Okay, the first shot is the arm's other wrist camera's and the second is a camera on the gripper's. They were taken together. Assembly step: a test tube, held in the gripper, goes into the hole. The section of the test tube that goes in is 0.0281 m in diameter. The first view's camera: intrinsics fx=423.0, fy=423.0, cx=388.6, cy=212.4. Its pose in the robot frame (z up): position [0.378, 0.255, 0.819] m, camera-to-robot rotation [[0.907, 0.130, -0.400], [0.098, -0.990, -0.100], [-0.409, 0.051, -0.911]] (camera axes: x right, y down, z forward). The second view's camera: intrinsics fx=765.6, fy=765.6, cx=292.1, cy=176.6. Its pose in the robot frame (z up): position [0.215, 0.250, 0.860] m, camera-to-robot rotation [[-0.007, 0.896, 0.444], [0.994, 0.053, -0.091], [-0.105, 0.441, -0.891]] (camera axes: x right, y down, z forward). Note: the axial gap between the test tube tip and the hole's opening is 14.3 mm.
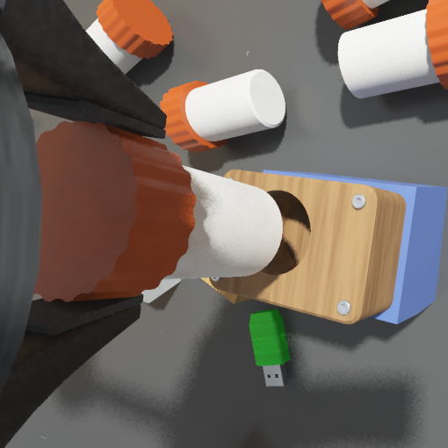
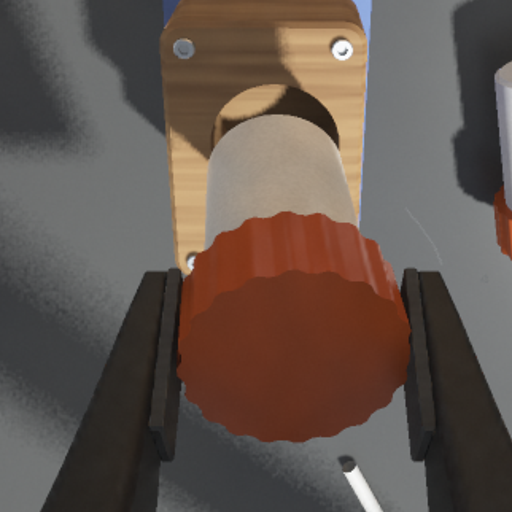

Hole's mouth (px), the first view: x=274, y=232
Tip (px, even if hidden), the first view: x=244, y=230
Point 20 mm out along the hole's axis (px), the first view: x=231, y=231
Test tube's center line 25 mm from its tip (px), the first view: x=183, y=223
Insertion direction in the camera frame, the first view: [0.40, 0.05, 0.92]
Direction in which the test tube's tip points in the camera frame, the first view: [0.30, 0.12, 0.95]
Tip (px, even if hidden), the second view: x=274, y=172
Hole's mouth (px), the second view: x=275, y=145
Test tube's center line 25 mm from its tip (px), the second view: x=282, y=244
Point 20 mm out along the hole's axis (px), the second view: x=273, y=186
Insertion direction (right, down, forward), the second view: [0.00, -0.44, 0.90]
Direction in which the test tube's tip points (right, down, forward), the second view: [-0.08, -0.52, 0.85]
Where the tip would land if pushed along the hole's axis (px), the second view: x=276, y=144
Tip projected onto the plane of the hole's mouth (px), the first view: x=274, y=231
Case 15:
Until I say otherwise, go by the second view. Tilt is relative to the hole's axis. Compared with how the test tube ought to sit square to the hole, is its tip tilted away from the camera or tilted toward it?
Toward it
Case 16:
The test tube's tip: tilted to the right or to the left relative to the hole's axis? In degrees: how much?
5° left
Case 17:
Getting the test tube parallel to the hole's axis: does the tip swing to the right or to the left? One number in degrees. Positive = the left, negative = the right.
-5
